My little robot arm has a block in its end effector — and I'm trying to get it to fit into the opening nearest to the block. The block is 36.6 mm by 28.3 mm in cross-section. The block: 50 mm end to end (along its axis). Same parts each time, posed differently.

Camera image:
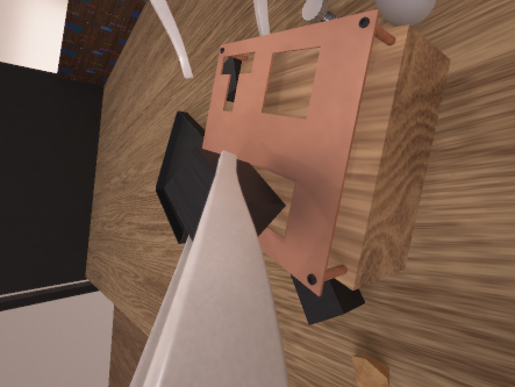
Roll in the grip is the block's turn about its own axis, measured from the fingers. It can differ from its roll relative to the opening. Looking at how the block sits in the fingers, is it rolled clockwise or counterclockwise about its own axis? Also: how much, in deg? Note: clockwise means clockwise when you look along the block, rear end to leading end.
6.7° clockwise

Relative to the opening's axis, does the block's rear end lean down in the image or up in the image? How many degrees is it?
4.6° up

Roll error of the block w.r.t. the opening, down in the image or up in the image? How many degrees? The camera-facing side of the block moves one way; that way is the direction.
25.4° down

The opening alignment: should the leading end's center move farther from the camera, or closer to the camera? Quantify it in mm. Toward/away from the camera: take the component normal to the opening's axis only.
1.7 mm closer

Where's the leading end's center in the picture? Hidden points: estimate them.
(252, 199)

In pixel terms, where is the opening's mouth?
(265, 197)

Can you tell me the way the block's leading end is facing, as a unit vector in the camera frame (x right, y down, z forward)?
[0.55, 0.26, 0.79]

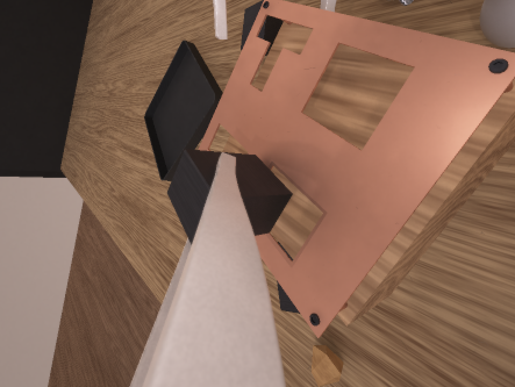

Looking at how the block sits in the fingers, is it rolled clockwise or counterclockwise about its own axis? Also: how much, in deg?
1.9° clockwise

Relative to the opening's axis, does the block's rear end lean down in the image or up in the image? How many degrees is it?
1.4° down

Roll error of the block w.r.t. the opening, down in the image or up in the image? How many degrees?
1.9° down

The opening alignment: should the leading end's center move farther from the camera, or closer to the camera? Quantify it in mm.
10.8 mm closer

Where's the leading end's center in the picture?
(263, 191)

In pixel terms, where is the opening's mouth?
(280, 210)

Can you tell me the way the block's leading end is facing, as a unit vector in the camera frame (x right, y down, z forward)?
[0.74, 0.12, 0.66]

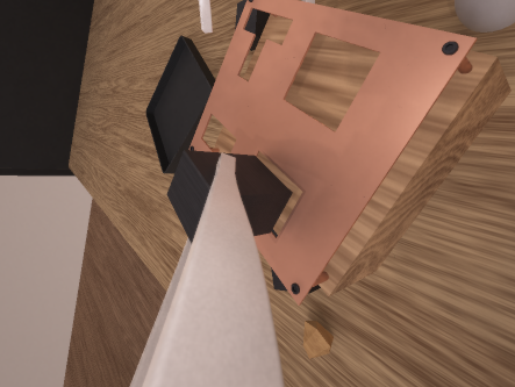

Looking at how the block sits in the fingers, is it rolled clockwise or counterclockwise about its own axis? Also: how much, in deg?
0.0°

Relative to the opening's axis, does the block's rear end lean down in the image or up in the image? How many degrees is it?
0.0°

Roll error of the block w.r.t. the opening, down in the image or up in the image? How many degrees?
0.0°

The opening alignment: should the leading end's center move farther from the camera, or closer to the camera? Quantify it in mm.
0.0 mm

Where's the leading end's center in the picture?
(263, 192)

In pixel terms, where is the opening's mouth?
(266, 192)

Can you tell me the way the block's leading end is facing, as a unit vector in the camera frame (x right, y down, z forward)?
[0.74, 0.12, 0.66]

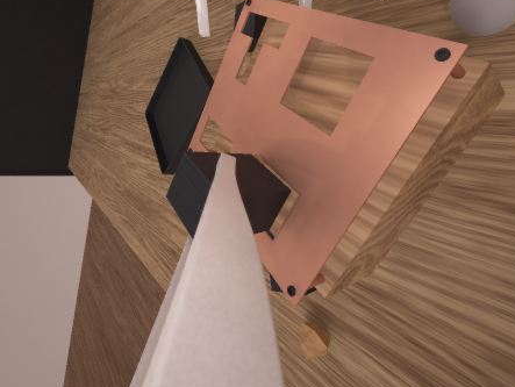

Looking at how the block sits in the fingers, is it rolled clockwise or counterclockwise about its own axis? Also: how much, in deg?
0.0°

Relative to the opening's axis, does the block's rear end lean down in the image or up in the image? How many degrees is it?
2.4° down

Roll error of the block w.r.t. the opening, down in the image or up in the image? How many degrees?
0.0°

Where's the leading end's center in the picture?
(260, 190)

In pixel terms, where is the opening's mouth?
(262, 194)

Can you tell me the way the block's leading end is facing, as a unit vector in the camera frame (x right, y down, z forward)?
[0.68, 0.09, 0.72]
